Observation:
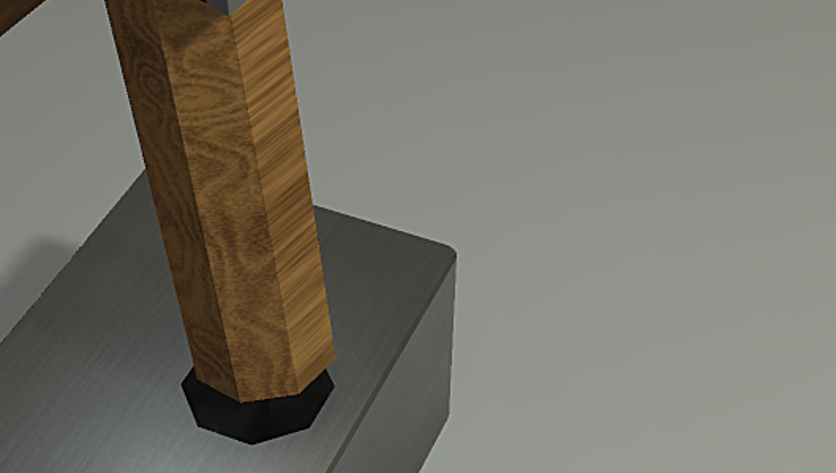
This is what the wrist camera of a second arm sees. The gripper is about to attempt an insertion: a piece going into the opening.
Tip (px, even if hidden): [265, 352]
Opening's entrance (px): [257, 385]
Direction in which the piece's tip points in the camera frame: [0.06, 0.70, 0.72]
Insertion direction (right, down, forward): [-0.02, 0.67, 0.74]
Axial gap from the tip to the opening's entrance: 5.8 mm
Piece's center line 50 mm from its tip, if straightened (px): [249, 164]
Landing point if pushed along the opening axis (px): [266, 371]
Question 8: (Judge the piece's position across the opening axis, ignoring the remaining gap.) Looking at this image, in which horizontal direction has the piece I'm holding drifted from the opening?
To the right.
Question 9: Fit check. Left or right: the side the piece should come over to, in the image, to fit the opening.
Left
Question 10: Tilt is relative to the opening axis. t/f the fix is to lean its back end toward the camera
true
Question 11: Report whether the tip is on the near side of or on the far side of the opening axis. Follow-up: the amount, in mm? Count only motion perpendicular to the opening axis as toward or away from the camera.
Far side, 3.6 mm
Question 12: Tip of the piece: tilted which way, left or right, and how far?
4° to the right
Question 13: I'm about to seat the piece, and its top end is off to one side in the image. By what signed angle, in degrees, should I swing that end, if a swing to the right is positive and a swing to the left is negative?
4°
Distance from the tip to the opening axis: 4.1 mm
